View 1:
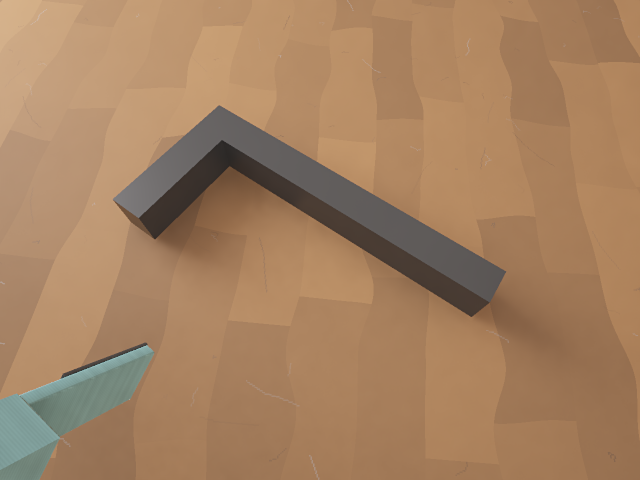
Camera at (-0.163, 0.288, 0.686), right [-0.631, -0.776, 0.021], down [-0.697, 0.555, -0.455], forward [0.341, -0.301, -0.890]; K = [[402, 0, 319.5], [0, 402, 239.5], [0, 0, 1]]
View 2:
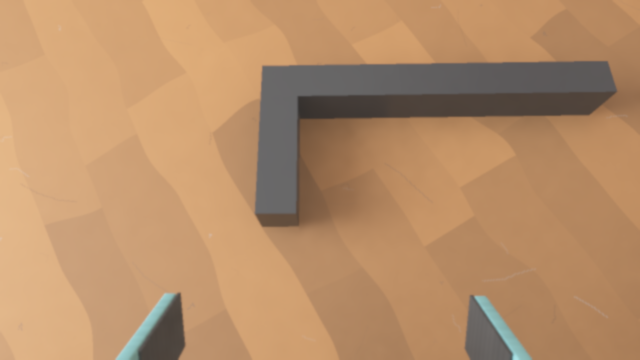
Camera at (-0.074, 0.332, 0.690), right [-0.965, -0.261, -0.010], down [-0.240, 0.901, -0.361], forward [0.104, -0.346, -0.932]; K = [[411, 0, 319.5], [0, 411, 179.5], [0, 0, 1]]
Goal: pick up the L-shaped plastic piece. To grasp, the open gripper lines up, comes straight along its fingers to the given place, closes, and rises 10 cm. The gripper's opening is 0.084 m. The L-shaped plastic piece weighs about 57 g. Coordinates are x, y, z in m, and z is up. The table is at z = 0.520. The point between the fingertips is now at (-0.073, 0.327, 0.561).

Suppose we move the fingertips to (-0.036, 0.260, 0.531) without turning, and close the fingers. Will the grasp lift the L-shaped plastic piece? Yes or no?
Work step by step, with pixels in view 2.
Open fingertips: (184, 141) and (379, 142)
Their height above the table: 0.011 m
Way in: clear.
The fingers overlap it by 0.017 m from their tips.
Width at the pads: 0.015 m
Once gripped, the pads press on it head-on.
Weight: about 57 g
Center of mass: (394, 108)
The pads can hold that.
Answer: Yes
